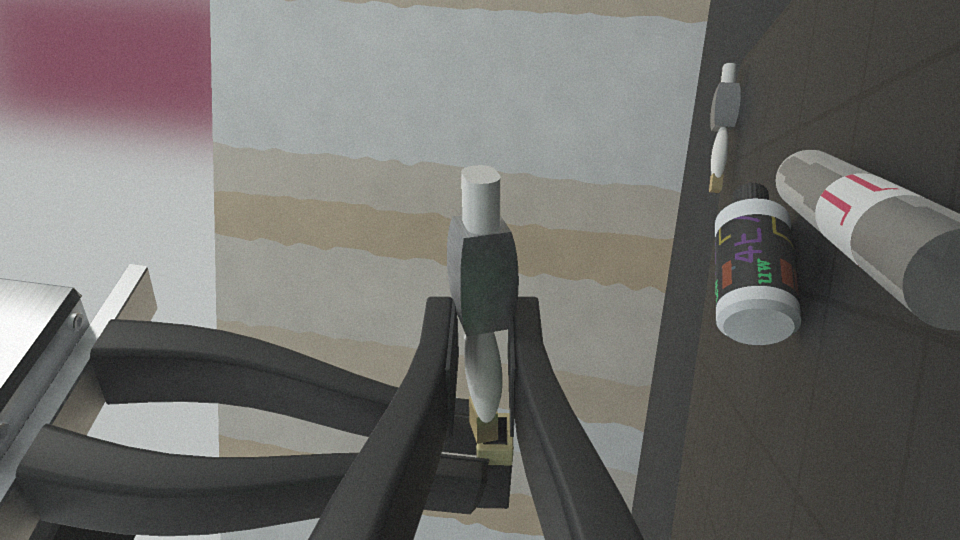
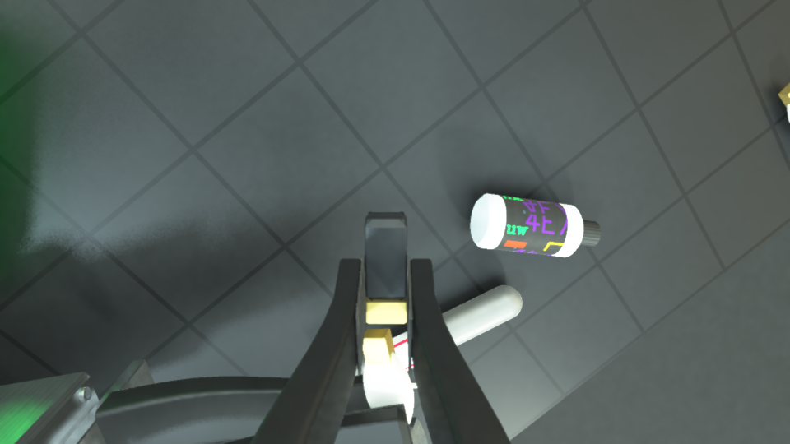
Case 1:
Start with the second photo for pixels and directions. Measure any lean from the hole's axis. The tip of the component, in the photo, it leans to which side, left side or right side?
left
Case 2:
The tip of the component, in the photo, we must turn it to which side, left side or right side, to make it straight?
right
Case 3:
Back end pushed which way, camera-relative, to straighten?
Away from the camera.
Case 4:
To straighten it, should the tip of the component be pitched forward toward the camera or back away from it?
The tip should be pitched forward toward the camera.
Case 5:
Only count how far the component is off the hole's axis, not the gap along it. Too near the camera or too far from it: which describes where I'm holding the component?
Too near the camera.
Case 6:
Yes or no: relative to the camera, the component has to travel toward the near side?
No
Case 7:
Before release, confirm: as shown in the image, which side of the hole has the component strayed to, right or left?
Left
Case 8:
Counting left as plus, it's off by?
3.4 mm
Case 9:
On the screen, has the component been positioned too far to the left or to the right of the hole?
It has been positioned too far to the left.
